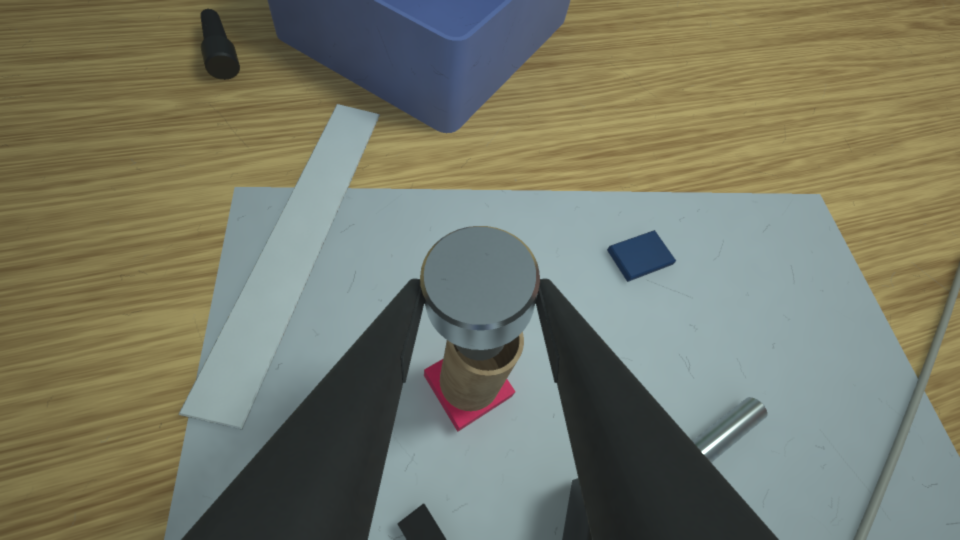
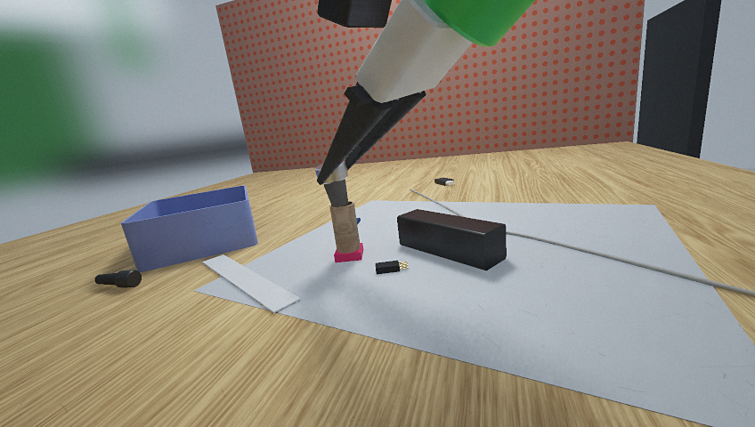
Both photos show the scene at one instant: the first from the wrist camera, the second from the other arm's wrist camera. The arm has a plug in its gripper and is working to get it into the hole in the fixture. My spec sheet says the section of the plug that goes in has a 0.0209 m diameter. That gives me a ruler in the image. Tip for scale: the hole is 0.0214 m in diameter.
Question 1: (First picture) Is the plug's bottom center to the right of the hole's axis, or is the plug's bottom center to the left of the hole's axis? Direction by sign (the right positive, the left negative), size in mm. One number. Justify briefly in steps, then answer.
Bottom at (480, 335), hole at (486, 337)
Gap along the axis ≈ 1.2 mm
Pushed straight in, it lands at (479, 336)
Its miss has a component of 6.8 px to the left
Scale that way ≈ 3.17 px/mm
Offset = 6.8 / 3.17 = 2.1 mm
Answer: -2.1
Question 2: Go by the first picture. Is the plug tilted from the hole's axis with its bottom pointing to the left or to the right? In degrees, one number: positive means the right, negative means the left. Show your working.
Bottom at (480, 335)
30 mm back along its center line: (480, 291)
If it were straight, that would be at (494, 292)
The difference has a component of 14.3 px to the left
At about 3.85 px/mm, that's 14.3 / 3.85 = 3.7 mm
Its rear end leans asin(3.7 / 30) = 7° that way, so its bottom points to the right
Answer: 7
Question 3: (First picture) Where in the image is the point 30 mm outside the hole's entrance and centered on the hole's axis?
(502, 296)
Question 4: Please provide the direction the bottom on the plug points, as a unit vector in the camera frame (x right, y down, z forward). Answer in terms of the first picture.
[0.00, 0.50, 0.87]
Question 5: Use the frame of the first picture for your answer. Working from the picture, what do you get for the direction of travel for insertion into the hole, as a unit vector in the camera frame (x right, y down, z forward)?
[-0.13, 0.49, 0.87]
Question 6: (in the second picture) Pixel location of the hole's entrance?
(341, 204)
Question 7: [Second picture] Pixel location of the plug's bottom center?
(340, 203)
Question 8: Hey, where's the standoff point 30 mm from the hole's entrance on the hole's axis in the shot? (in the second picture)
(337, 174)
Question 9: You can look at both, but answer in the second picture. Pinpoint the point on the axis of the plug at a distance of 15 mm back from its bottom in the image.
(336, 189)
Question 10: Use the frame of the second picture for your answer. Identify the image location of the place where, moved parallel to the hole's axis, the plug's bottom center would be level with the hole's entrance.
(340, 204)
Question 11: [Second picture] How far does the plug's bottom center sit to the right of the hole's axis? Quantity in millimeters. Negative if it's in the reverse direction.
-1.7
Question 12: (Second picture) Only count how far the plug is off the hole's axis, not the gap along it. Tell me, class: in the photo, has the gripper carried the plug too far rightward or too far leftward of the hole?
It has carried it too far leftward.
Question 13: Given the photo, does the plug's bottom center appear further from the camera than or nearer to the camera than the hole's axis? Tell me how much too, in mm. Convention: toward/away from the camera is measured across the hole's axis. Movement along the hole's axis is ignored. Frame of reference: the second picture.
1.4 mm nearer
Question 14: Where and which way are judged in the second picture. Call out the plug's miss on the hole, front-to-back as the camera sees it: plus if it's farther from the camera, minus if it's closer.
-1.4 mm
